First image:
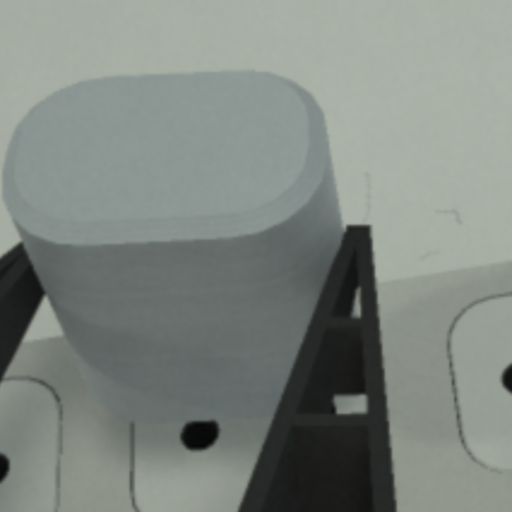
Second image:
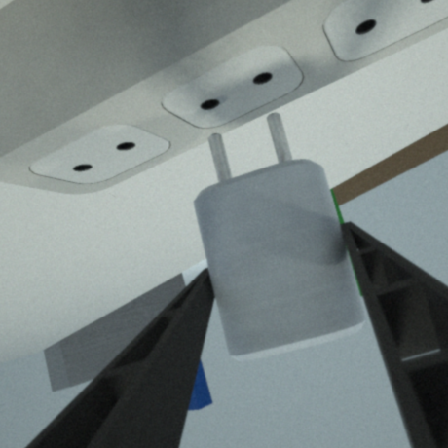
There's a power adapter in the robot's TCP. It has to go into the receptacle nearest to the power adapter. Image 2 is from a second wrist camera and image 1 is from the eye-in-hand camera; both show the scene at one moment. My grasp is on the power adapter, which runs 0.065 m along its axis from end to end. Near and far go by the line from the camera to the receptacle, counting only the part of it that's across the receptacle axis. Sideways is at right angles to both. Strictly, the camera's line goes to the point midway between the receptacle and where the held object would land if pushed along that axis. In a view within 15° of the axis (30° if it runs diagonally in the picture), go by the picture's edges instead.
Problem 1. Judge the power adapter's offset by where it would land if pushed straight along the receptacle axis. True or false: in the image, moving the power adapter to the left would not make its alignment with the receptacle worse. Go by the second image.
False
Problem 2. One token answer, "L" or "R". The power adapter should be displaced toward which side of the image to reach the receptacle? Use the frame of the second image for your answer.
R
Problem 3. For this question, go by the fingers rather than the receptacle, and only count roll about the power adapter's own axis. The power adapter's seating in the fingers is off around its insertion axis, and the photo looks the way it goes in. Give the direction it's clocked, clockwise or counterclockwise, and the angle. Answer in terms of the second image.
counterclockwise, 4°
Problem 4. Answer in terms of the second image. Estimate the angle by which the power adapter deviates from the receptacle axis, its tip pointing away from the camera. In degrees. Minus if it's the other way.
-2
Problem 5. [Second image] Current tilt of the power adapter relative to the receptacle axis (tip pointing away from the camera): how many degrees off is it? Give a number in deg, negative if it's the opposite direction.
-2
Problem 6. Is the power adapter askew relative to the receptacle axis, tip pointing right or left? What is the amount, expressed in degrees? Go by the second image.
right, 3°
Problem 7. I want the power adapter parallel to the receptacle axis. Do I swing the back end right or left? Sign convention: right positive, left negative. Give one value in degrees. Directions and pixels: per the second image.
+3
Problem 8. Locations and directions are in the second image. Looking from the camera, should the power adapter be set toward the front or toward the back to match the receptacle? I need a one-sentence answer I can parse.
It should be set toward the back.
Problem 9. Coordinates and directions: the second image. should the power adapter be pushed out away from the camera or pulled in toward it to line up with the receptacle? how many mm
pushed out away from the camera, 3 mm
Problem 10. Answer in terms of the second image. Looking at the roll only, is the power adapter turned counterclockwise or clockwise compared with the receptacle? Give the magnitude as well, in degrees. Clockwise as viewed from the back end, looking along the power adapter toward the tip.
clockwise, 5°
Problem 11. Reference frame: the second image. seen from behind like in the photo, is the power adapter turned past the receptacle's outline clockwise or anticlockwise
clockwise
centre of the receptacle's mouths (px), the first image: (258, 423)
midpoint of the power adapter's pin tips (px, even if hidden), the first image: (242, 405)
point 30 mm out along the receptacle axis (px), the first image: (217, 330)
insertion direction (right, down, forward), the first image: [0.03, 0.61, 0.79]
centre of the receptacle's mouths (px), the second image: (235, 91)
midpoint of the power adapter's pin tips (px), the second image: (243, 125)
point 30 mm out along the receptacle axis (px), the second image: (264, 179)
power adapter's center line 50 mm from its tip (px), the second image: (285, 289)
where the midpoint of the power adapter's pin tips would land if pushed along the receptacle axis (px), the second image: (231, 87)
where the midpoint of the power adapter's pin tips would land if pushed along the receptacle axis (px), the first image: (259, 442)
